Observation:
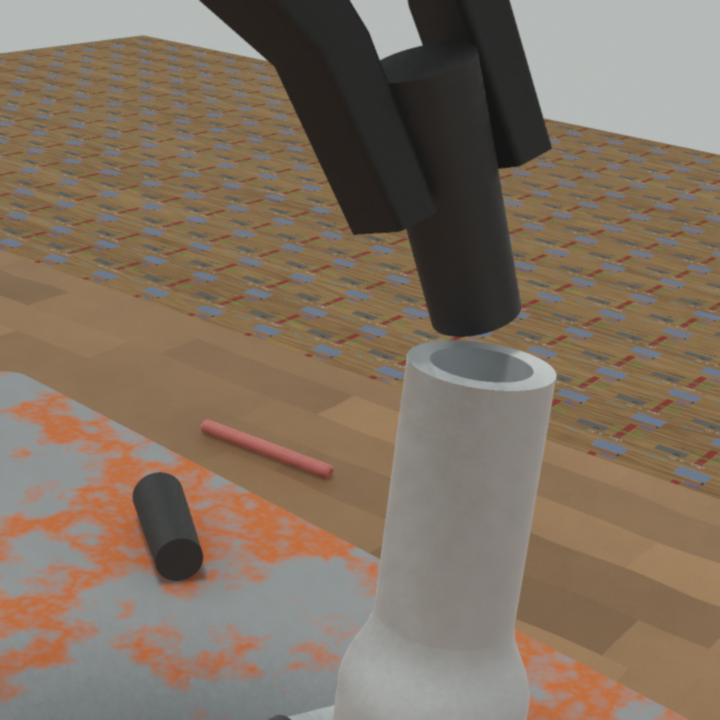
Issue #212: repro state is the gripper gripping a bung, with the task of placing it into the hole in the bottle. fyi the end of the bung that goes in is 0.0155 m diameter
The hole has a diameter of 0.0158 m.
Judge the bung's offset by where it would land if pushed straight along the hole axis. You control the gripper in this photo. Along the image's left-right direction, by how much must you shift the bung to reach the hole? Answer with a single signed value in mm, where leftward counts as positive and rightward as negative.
-2 mm
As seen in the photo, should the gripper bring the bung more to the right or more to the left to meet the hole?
It should bring it more to the right.
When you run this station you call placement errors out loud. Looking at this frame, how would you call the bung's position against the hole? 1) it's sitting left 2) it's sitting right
1
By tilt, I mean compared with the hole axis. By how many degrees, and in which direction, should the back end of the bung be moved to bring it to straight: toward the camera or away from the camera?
12°, away from the camera
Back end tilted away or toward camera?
toward
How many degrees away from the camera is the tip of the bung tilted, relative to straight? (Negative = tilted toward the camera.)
12°
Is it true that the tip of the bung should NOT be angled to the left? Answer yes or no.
no
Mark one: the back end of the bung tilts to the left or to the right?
left
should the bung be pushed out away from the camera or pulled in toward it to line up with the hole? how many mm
pulled in toward the camera, 11 mm
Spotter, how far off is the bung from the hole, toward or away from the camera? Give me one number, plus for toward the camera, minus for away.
-11 mm
